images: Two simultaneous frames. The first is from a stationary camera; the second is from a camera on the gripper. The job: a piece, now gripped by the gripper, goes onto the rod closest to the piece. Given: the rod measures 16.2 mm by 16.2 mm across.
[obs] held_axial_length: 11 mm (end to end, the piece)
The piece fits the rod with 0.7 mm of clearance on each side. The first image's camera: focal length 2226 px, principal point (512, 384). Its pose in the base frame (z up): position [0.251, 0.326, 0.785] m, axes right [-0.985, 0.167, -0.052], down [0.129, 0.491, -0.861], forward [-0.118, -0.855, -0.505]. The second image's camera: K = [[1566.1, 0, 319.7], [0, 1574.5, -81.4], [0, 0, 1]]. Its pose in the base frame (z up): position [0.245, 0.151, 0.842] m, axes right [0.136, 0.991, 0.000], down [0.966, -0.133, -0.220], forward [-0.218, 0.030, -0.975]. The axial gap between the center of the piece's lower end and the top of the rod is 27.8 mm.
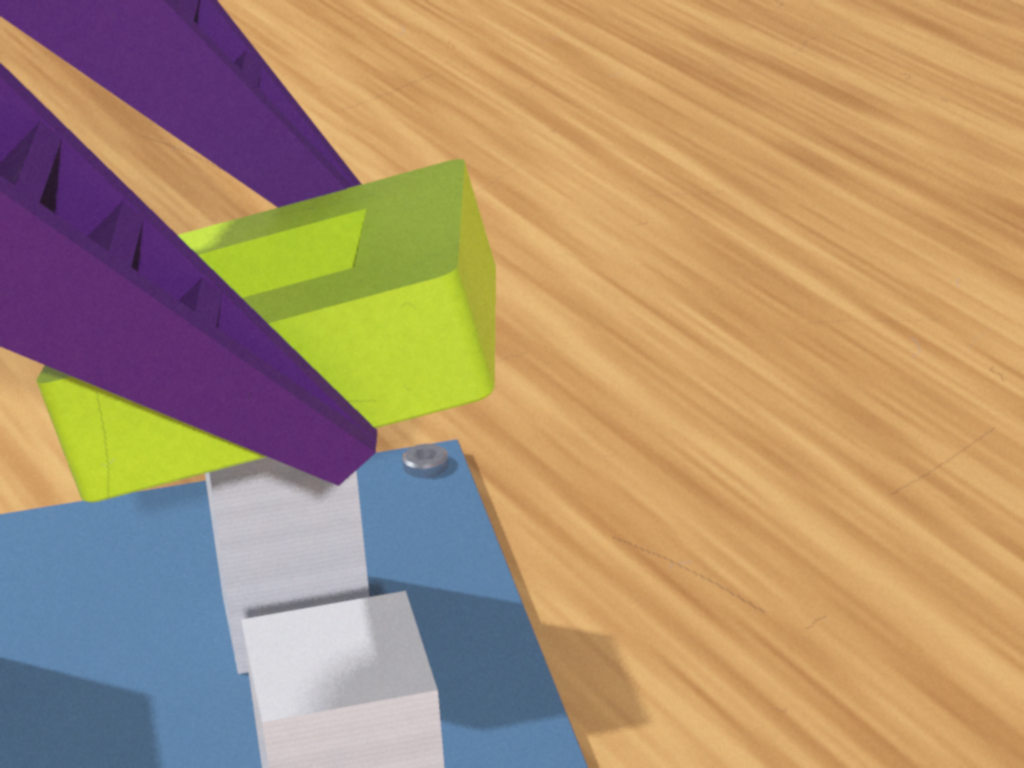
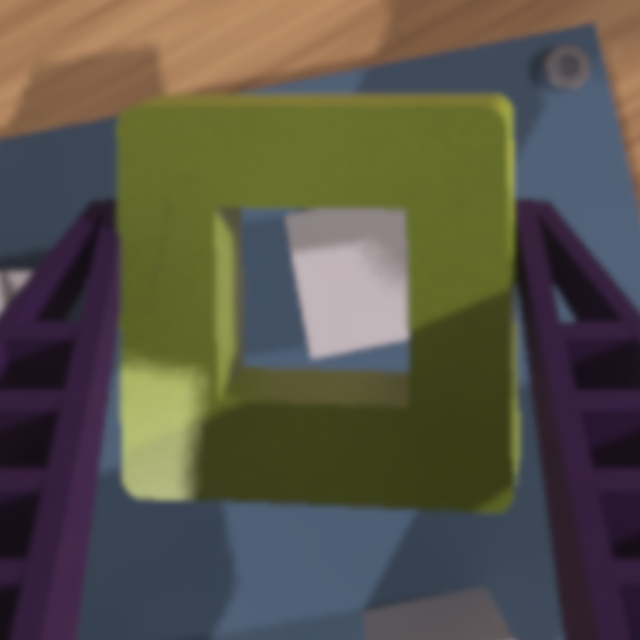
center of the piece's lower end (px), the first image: (303, 376)
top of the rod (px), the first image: (336, 654)
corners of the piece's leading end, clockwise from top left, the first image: (144, 359), (497, 264), (495, 398), (78, 508)
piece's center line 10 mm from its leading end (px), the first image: (269, 274)
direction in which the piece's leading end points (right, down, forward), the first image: [0.27, 0.90, 0.34]
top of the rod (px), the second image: (367, 272)
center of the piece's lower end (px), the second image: (330, 278)
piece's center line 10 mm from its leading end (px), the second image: (313, 303)
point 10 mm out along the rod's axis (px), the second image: (369, 272)
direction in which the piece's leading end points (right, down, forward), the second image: [0.17, 0.00, 0.99]
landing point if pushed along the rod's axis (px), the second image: (329, 277)
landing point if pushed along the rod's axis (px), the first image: (332, 626)
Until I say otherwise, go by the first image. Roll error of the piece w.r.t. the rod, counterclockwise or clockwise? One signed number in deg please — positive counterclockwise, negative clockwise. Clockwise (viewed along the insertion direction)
-11
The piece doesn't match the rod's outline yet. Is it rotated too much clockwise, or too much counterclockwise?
It's rotated too much clockwise.
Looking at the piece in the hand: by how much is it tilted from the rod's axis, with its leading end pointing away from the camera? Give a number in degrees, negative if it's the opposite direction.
-11
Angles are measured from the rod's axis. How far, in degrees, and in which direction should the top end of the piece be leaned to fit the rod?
11° to the right
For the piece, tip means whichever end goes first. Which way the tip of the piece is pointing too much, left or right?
It points too much to the right.
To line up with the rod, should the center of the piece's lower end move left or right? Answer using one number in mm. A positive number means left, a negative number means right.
-0.1
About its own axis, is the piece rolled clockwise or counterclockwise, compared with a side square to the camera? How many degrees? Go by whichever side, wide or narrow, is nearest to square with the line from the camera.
clockwise, 11°
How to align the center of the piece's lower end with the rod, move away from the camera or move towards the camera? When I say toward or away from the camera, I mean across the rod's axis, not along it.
towards
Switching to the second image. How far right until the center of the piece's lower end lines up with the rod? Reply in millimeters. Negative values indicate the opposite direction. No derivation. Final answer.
4.4
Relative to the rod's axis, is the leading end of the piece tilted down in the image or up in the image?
up
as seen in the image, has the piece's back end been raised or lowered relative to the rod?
it's been lowered.
